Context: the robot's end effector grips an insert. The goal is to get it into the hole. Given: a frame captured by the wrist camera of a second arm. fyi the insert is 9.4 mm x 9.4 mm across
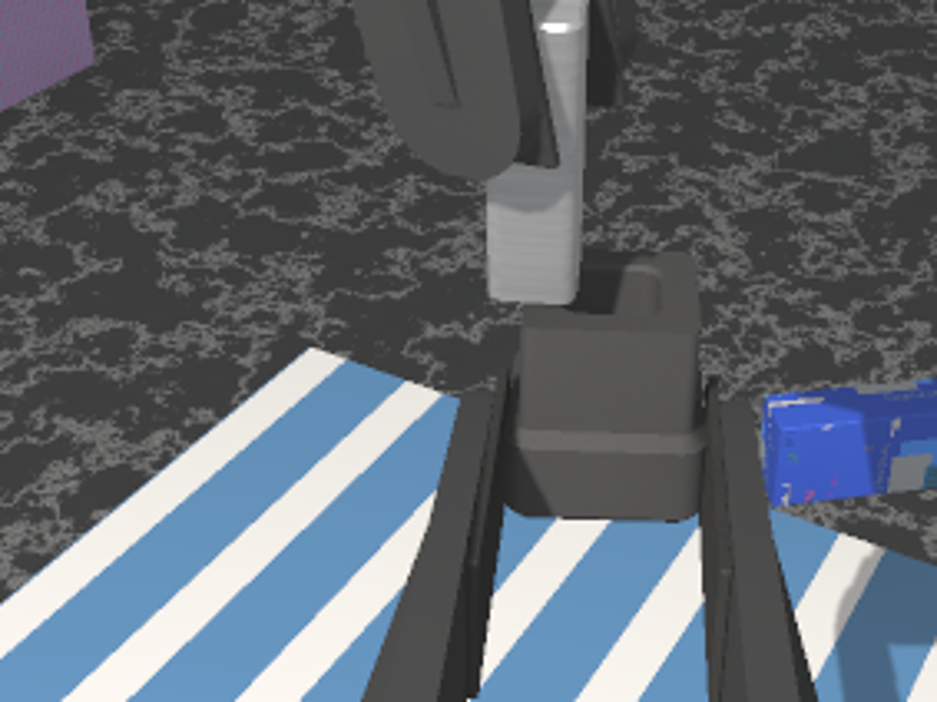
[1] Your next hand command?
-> Tilt the insert's back end 16.5° away from the camera, pivoting on its leading end. Turn it 2.5° counterclockwise, as seen from its back end. Shift the insert 8 mm right. Then push it straight in.
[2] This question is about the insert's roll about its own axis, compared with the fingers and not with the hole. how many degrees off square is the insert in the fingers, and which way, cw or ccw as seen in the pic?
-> 27.8° ccw
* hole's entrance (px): [612, 288]
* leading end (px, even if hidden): [535, 275]
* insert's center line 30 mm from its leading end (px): [535, 49]
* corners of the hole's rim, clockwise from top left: [564, 264], [659, 267], [661, 313], [561, 310]
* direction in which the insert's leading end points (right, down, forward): [-0.06, 0.73, 0.69]
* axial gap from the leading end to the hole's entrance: 1 mm
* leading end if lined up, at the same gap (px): [612, 277]
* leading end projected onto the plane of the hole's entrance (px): [535, 286]
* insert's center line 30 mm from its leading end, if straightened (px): [540, 8]
